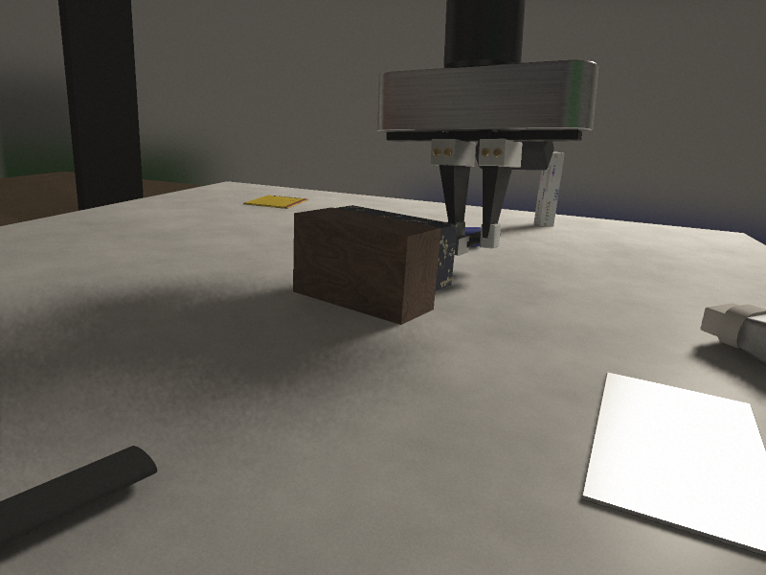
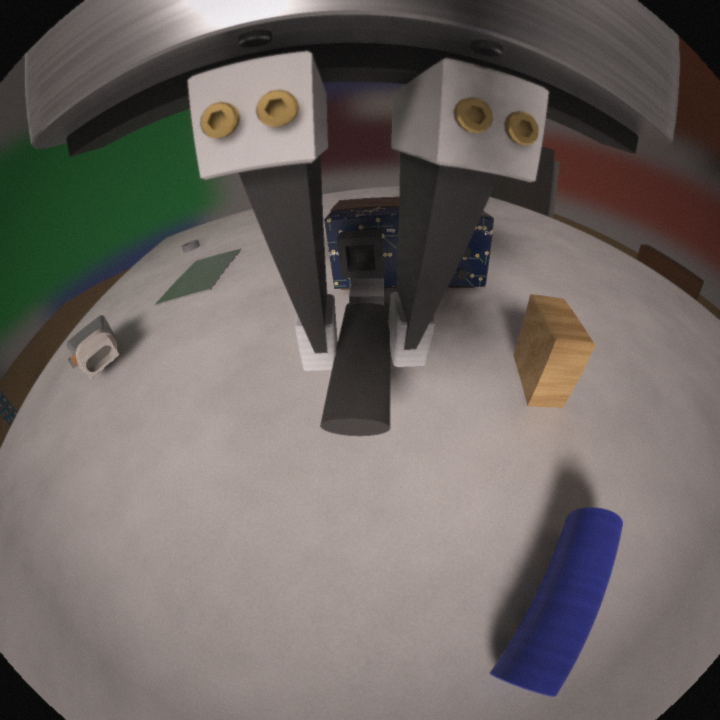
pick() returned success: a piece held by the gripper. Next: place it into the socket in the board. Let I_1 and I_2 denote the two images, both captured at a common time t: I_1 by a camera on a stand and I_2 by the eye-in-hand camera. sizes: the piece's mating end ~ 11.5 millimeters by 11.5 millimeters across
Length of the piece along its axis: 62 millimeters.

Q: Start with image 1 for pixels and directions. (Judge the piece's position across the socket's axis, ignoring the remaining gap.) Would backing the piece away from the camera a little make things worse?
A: Yes
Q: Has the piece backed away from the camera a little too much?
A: Yes
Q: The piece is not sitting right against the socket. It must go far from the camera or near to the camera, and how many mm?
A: Near to the camera, by 6.4 mm.
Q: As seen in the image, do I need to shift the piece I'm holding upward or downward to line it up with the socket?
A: upward
